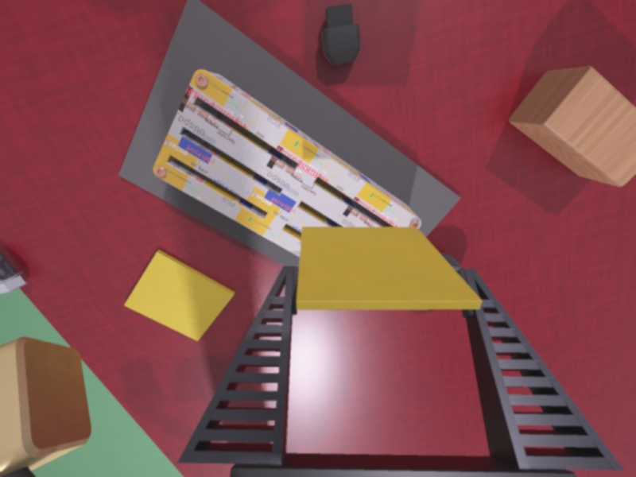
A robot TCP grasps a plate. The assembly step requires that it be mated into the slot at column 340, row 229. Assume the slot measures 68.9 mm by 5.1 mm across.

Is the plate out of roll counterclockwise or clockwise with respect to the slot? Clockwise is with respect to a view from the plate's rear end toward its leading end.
counterclockwise

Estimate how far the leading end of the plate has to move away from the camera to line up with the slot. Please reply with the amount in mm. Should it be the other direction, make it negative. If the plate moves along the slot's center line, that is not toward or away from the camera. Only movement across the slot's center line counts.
10

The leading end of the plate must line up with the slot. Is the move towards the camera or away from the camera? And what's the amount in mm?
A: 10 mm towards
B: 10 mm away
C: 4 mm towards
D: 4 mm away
B

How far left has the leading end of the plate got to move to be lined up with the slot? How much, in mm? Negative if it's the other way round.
11

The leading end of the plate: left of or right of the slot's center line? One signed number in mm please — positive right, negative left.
11

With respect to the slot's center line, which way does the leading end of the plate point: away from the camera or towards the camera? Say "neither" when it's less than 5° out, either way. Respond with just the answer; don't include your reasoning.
neither
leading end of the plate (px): (359, 229)
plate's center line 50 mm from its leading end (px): (376, 273)
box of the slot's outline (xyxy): [297, 200, 380, 255]
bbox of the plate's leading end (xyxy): [302, 226, 416, 232]
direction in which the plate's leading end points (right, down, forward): [-0.02, -0.41, 0.91]
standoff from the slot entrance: 31 mm
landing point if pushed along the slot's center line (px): (351, 211)
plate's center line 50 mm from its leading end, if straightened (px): (378, 275)
